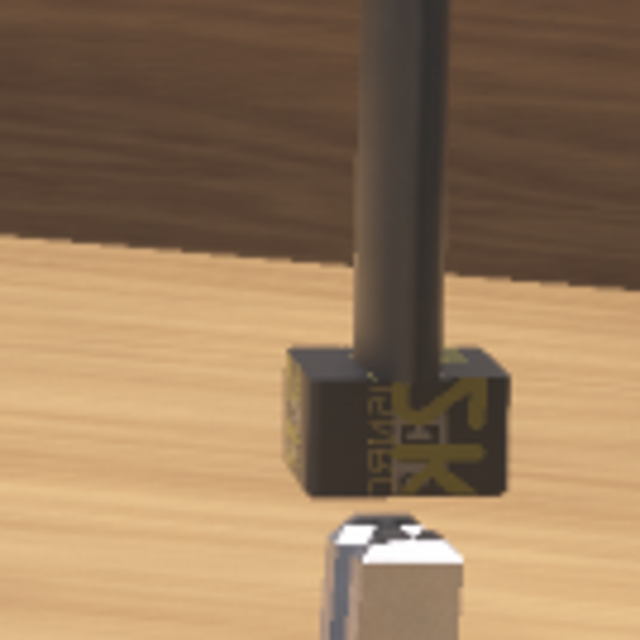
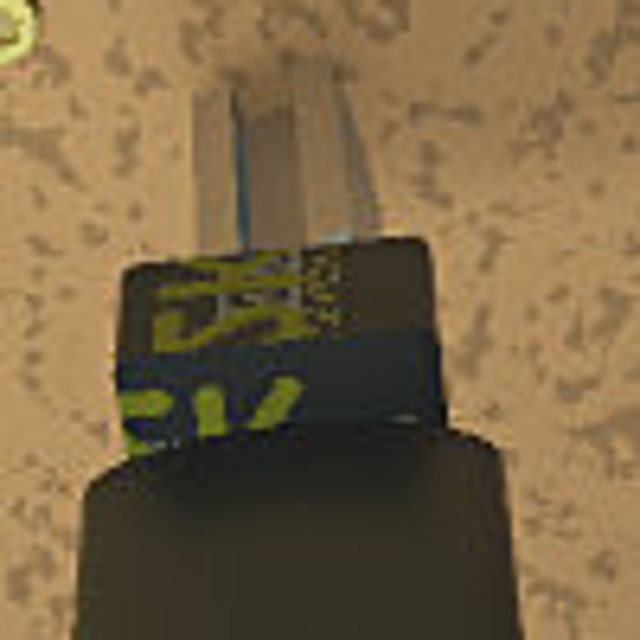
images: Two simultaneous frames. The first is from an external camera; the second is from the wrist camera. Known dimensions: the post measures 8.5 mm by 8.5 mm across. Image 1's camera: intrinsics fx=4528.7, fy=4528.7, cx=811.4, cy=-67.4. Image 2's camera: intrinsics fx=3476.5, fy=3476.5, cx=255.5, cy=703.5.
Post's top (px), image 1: [396, 524]
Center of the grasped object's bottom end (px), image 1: [393, 479]
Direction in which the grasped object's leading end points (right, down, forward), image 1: [-0.03, 1.00, 0.06]
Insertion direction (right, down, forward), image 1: [-0.08, 0.99, 0.09]
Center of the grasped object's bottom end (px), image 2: [290, 382]
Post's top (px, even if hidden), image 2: [300, 341]
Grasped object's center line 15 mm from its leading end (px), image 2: [293, 543]
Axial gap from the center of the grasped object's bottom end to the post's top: 3.5 mm
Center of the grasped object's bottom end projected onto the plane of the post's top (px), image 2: [288, 350]
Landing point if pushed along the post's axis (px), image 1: [390, 522]

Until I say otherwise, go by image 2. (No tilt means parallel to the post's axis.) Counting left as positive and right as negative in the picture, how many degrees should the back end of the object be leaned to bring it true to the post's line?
-1.9°

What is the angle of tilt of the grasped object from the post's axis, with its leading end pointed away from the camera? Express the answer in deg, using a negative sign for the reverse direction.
-2.8

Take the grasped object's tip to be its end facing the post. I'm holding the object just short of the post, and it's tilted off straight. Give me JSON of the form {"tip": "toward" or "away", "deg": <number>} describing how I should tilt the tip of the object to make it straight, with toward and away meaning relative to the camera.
{"tip": "away", "deg": 2.8}

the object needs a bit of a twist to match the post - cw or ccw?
ccw

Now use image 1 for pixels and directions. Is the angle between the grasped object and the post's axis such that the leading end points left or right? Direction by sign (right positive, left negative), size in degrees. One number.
3.0

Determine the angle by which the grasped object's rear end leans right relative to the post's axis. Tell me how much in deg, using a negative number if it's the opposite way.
-3.0
